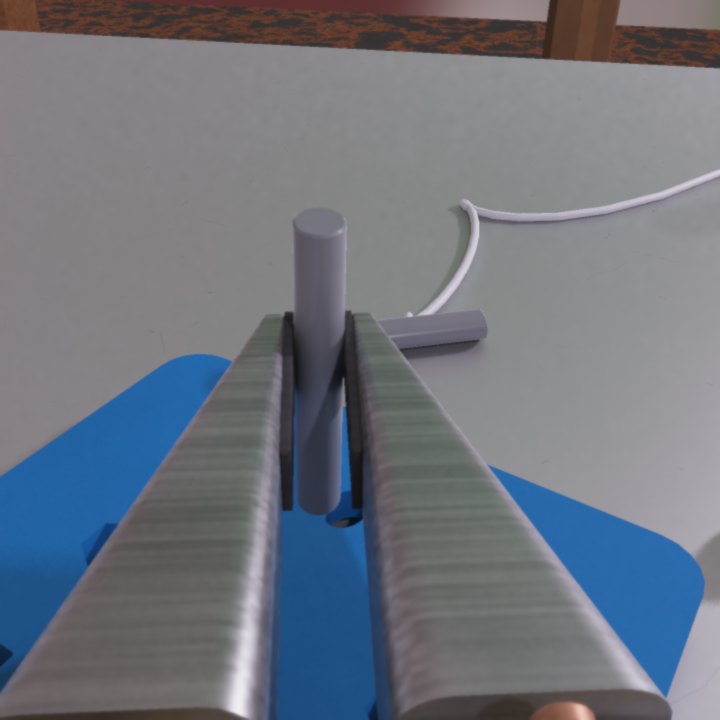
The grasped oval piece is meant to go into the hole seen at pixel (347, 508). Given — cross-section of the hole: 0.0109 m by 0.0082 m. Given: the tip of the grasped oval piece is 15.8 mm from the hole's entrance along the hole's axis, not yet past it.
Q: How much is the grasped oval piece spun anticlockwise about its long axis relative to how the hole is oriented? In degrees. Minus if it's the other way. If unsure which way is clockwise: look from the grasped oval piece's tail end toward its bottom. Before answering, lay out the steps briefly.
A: Across its bottom, its midline runs from (296,496) to (340,495)
Matched to the hole, that would run from (300,488) to (336,504)
So it's rolled about 35° anticlockwise
=> 35
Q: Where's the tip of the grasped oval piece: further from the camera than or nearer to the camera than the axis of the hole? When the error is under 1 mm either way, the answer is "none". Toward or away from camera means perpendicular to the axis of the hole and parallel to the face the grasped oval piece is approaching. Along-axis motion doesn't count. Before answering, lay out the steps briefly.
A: Bottom at (318,496), hole at (347,508)
Gap along the axis ≈ 15.8 mm
Pushed straight in, it lands at (319,559)
Its miss has a component of 50.4 px nearer to the camera
Scale that way ≈ 3.97 px/mm
Offset = 50.4 / 3.97 = 12.7 mm
=> nearer
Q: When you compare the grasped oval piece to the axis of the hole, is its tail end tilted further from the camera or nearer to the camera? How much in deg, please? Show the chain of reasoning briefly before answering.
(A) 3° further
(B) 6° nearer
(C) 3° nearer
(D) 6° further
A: Bottom at (318,496)
50 mm back along its center line: (319,221)
If it were straight, that would be at (312,228)
The difference has a component of 7.1 px further from the camera
At about 3.22 px/mm, that's 7.1 / 3.22 = 2.2 mm
Its tail end leans asin(2.2 / 50) = 3° that way, so its bottom points nearer to the camera
=> A
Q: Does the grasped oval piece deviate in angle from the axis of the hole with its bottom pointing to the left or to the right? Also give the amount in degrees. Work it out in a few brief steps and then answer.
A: Bottom at (318,496)
50 mm back along its center line: (319,221)
If it were straight, that would be at (312,228)
The difference has a component of 6.8 px to the right
At about 7.32 px/mm, that's 6.8 / 7.32 = 0.9 mm
Its tail end leans asin(0.9 / 50) = 1° that way, so its bottom points to the left
=> left, 1°
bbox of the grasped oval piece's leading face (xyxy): [296, 476, 340, 516]
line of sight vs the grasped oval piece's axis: 48°
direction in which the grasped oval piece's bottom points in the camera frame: [-0.03, 0.84, 0.54]
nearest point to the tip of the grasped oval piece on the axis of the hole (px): (347,446)
